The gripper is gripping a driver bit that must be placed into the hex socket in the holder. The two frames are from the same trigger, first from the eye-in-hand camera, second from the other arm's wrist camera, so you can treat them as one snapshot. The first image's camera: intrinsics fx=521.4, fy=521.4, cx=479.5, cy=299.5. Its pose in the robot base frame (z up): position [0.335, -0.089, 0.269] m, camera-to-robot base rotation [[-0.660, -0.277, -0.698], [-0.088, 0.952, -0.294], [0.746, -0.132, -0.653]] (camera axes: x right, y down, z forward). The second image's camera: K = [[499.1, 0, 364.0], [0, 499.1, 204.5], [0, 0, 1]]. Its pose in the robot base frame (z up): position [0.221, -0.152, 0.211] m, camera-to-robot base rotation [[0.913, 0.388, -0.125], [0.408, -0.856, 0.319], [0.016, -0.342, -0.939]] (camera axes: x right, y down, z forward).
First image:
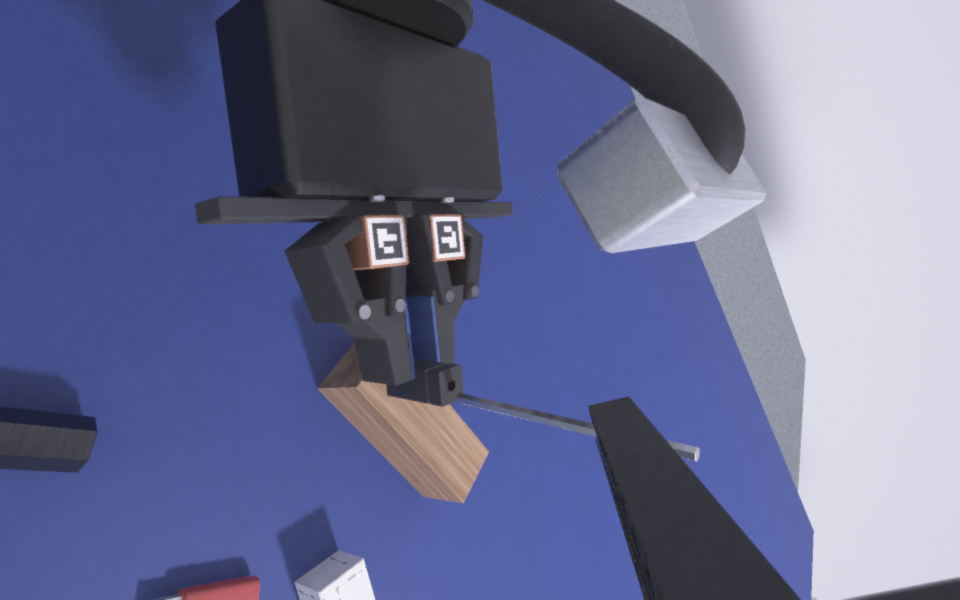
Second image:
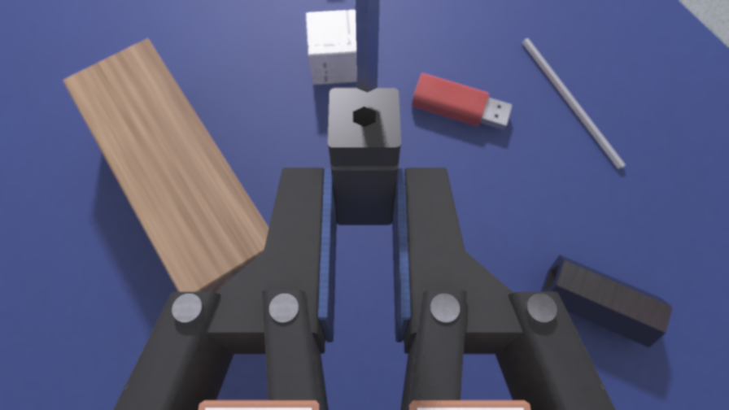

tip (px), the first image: [459, 397]
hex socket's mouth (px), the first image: [451, 385]
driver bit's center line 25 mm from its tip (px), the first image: [518, 411]
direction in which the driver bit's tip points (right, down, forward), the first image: [-0.78, -0.06, 0.62]
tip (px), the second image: [367, 85]
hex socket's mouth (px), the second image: [364, 116]
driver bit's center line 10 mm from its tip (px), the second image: [367, 36]
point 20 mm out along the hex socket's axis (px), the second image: [364, 20]
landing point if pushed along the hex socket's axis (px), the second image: [366, 98]
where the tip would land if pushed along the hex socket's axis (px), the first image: [451, 396]
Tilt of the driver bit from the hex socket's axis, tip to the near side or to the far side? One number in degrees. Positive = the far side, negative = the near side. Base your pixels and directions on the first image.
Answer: -1
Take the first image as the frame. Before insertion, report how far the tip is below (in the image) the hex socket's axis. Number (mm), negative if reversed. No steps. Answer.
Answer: 4
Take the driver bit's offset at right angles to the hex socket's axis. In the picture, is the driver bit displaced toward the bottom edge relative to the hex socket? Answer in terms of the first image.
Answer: Yes
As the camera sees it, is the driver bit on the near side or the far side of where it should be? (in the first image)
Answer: the far side
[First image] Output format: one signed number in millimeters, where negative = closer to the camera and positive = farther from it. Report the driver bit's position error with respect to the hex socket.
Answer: 1
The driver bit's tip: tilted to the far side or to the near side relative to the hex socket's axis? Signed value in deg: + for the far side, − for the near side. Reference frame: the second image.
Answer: -3
